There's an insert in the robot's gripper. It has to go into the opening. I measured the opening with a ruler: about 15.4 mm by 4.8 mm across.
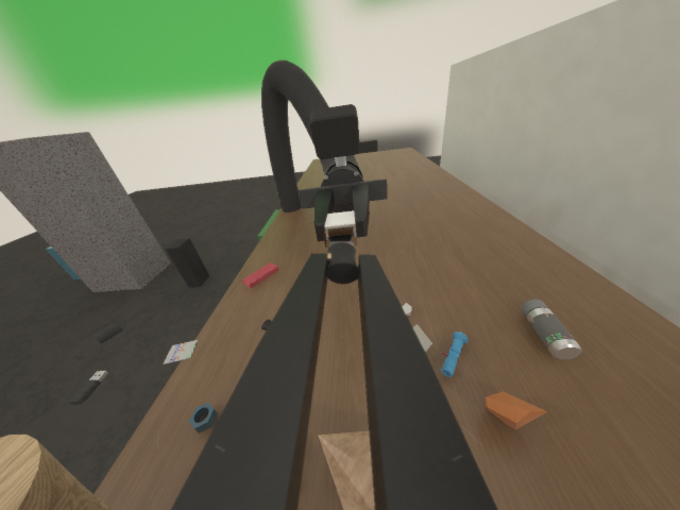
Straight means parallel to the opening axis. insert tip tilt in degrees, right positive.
-3

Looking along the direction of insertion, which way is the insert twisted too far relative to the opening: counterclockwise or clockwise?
clockwise

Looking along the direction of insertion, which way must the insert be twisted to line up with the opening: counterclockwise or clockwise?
counterclockwise

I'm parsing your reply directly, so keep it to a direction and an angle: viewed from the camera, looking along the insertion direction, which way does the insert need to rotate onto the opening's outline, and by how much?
counterclockwise 8°

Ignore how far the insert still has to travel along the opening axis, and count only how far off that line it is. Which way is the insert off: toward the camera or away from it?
Toward the camera, 1.7 mm.

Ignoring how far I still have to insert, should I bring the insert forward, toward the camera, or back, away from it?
I should bring it back.
